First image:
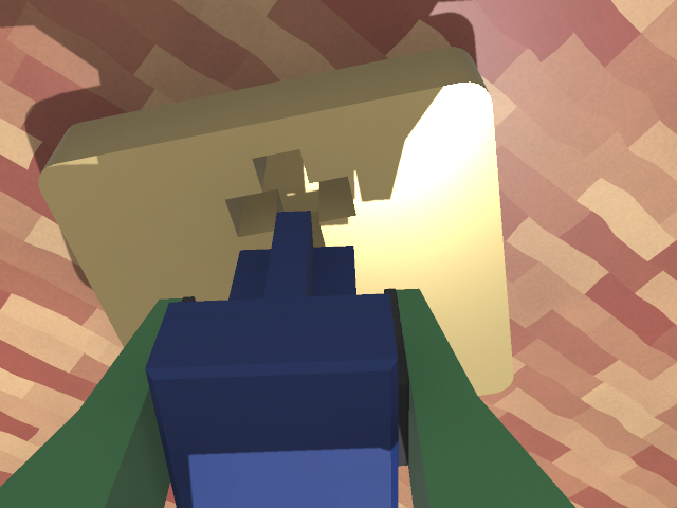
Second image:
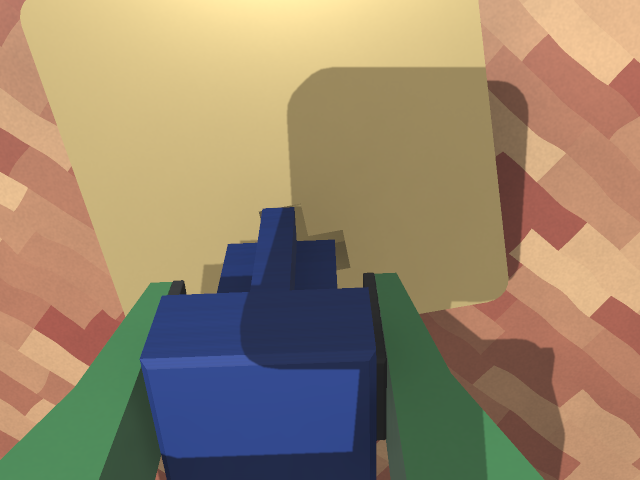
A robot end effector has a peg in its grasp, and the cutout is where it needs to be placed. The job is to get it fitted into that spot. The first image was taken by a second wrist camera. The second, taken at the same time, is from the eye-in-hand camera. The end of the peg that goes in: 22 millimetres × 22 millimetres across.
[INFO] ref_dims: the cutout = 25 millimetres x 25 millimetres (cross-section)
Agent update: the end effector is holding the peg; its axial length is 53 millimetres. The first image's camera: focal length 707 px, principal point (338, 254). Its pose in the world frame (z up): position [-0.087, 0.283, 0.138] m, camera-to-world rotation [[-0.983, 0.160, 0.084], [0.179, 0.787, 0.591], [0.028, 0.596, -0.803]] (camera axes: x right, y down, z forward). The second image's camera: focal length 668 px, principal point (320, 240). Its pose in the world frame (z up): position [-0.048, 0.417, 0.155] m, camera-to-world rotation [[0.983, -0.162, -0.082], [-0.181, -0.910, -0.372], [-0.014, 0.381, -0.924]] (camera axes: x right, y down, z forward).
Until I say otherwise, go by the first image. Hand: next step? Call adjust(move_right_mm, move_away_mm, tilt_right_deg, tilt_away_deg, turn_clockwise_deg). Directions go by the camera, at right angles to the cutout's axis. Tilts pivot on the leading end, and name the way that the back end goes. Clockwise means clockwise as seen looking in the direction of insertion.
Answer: adjust(-1.7, -5.7, 2, 7, -9)
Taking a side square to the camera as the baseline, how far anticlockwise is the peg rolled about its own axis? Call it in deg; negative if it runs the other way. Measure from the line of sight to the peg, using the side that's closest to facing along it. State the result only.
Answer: 8
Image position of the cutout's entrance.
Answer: (291, 207)
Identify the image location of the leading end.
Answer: (298, 259)
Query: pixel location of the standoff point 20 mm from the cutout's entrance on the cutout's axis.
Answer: (288, 268)
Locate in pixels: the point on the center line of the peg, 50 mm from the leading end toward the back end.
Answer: (282, 444)
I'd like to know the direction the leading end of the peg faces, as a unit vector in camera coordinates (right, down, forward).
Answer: [-0.01, -0.49, 0.87]
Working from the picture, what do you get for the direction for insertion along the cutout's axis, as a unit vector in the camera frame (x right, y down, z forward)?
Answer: [-0.03, -0.60, 0.80]
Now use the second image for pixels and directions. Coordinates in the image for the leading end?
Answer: (282, 252)
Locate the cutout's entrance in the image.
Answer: (292, 258)
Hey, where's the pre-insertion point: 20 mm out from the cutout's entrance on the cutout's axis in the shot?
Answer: (286, 300)
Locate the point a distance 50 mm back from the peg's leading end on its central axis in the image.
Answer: (268, 429)
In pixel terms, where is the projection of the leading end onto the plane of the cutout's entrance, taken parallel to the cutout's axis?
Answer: (285, 235)
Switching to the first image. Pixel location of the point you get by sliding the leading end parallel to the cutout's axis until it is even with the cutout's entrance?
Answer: (299, 231)
